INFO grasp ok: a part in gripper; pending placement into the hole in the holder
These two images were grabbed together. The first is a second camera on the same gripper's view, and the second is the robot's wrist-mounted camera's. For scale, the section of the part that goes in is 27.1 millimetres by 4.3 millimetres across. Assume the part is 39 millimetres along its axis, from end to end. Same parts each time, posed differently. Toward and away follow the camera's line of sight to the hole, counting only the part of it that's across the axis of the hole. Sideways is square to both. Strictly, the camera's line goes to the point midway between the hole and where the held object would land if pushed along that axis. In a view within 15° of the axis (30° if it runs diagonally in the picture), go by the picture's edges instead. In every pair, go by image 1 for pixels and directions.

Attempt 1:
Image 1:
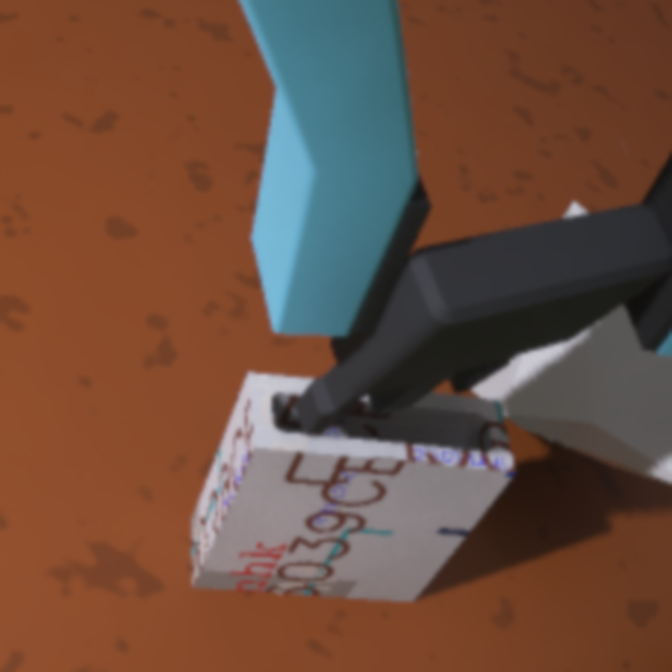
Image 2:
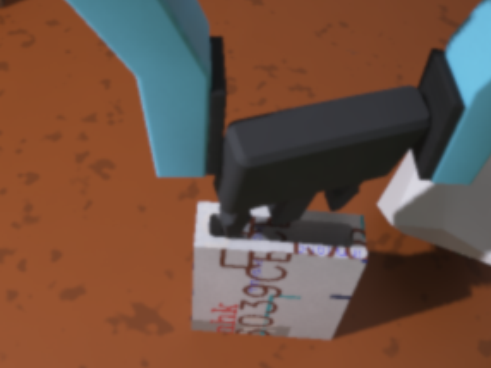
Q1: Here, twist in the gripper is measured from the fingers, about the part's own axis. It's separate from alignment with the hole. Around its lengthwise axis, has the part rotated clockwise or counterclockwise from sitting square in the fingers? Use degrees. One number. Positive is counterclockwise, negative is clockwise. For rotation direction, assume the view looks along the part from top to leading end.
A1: 16
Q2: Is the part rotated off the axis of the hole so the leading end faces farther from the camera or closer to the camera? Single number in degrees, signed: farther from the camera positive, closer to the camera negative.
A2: 12
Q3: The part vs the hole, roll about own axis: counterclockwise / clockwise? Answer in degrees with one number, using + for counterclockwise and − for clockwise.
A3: 22
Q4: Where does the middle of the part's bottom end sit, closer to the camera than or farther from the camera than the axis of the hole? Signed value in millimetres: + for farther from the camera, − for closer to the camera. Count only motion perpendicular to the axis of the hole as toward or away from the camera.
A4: 2.2
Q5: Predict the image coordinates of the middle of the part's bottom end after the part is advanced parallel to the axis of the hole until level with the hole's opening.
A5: (381, 404)

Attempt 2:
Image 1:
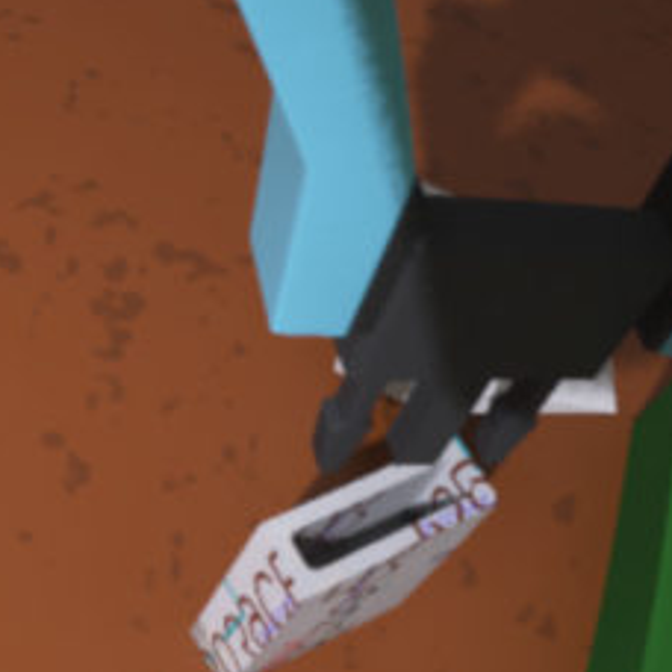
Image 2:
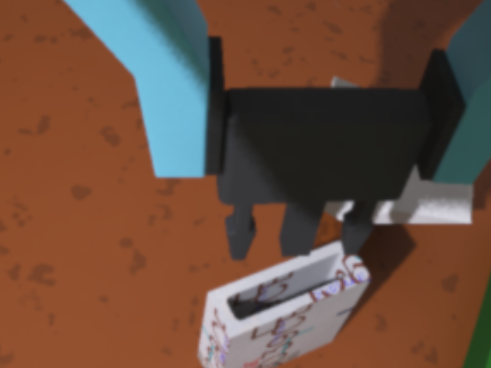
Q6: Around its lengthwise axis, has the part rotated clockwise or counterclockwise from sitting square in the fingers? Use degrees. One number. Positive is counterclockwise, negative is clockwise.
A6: 3
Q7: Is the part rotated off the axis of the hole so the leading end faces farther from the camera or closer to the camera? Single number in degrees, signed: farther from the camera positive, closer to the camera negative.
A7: 0
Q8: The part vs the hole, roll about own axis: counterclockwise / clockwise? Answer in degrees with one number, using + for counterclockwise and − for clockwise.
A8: -21
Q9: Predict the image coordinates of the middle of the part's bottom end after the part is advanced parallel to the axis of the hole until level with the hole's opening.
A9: (371, 501)
